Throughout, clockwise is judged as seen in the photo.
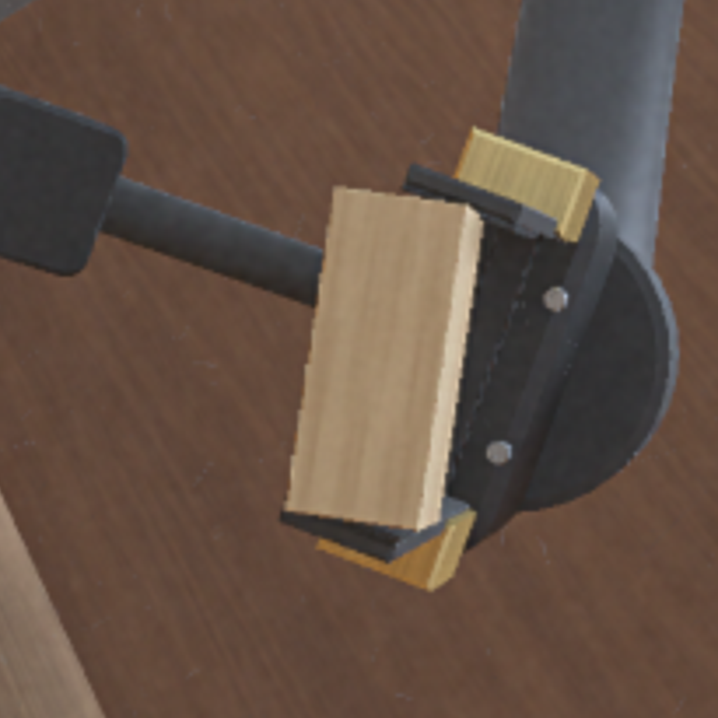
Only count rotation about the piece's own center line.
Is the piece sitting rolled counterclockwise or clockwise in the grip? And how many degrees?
Counterclockwise, 12°
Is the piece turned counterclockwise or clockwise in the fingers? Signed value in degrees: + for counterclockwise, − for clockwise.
12
